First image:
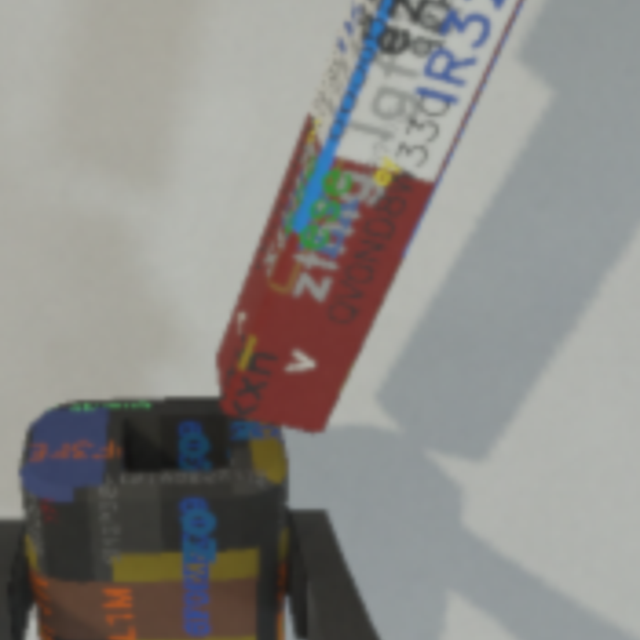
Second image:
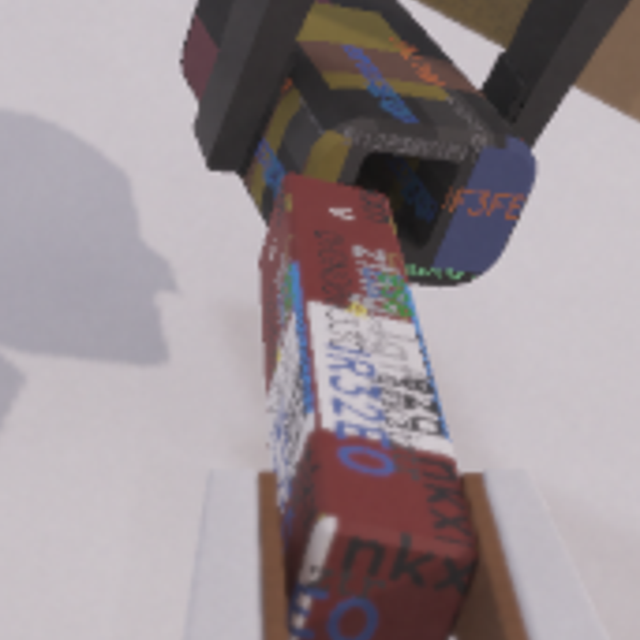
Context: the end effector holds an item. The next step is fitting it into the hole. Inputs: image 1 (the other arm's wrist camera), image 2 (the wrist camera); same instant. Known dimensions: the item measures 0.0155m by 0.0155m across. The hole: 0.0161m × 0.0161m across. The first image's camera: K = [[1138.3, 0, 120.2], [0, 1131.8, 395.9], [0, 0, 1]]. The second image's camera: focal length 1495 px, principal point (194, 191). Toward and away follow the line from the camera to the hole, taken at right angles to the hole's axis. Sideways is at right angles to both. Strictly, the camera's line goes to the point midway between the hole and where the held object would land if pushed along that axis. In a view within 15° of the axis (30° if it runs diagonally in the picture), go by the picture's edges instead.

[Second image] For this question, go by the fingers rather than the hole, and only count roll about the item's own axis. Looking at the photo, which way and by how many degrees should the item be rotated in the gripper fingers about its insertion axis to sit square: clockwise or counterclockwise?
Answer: counterclockwise, 14°
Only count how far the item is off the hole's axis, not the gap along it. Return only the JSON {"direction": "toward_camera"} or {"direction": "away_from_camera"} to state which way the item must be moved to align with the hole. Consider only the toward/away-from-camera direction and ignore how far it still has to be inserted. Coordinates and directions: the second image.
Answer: {"direction": "away_from_camera"}
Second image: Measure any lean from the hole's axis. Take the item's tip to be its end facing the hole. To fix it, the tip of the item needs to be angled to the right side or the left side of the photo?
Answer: It needs to be angled to the left side.
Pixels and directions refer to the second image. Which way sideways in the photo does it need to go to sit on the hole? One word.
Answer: right
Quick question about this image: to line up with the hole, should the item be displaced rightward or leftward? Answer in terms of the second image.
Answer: It should be displaced rightward.
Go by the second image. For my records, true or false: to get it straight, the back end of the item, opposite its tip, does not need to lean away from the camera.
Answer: False
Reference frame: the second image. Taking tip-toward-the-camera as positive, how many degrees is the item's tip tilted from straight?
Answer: -17 degrees
